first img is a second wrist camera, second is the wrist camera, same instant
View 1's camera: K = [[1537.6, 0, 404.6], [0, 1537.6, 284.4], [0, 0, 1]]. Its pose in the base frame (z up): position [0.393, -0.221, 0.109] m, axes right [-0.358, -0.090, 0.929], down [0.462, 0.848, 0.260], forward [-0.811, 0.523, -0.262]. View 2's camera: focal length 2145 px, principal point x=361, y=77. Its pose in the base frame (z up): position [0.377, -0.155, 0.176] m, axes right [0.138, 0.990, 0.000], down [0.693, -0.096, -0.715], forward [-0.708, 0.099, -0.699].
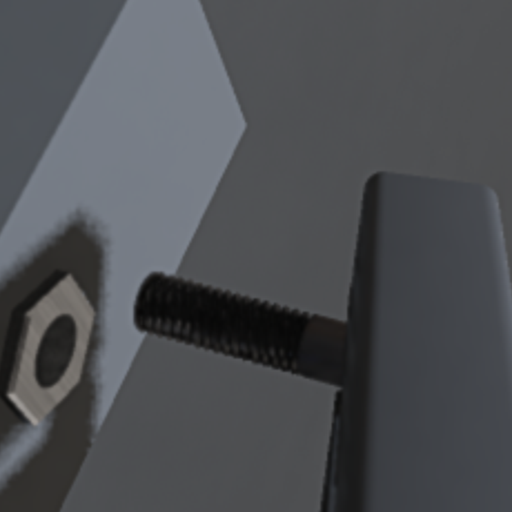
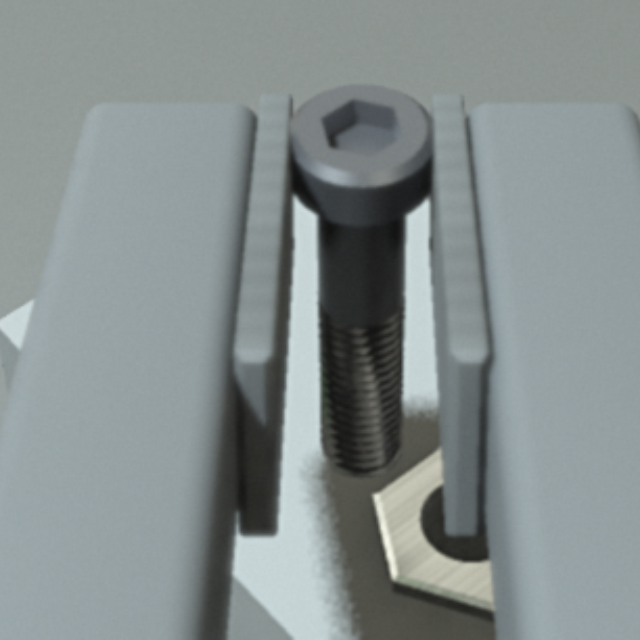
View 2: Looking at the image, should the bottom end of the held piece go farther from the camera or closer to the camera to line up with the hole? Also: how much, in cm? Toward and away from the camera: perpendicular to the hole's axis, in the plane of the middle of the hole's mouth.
0.04 cm farther

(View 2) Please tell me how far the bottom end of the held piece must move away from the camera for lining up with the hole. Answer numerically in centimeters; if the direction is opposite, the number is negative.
0.04

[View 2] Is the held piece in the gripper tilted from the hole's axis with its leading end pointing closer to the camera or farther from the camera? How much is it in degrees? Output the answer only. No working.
2° closer

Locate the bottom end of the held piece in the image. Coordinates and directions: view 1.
x=146, y=300

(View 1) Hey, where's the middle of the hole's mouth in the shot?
x=56, y=351

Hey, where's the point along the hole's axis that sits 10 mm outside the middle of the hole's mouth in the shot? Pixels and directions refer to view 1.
x=147, y=379

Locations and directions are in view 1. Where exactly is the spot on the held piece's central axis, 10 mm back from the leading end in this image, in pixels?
x=245, y=328

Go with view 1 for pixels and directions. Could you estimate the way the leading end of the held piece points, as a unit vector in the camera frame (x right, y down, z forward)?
[-0.94, -0.25, 0.22]

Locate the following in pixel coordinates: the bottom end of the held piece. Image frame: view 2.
x=361, y=447

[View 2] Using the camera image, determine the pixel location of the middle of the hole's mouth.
x=470, y=519

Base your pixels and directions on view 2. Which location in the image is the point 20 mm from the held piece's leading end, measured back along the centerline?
x=361, y=256

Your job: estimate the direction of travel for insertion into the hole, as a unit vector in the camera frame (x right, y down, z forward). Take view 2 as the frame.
[0.00, 0.71, 0.70]

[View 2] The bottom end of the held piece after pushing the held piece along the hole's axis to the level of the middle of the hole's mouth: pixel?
x=361, y=520

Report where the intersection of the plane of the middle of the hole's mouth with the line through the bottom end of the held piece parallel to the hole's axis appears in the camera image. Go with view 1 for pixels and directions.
x=59, y=275

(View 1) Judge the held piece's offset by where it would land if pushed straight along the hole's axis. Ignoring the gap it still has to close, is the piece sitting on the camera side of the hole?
Yes

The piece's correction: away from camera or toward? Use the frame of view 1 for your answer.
Away from the camera.
